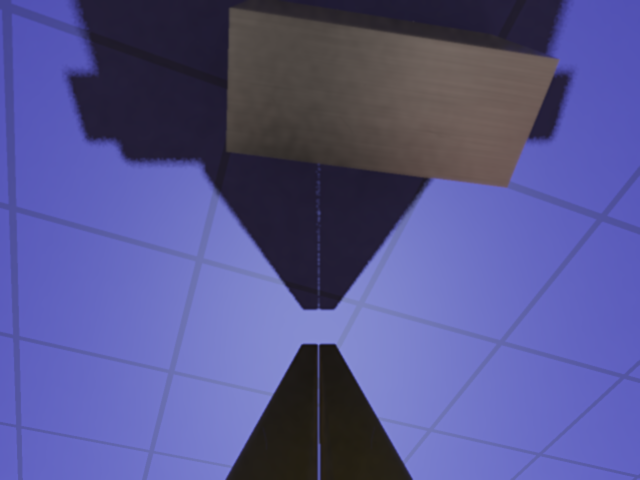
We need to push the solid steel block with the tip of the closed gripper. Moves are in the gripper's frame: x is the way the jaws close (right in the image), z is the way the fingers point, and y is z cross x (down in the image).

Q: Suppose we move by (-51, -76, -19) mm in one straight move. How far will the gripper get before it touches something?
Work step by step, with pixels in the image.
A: Path of the gripper's tip: (318, 352) to (49, 148)
Height above the table: 13 mm to 32 mm
Nothing is in the way.
Answer: All the way
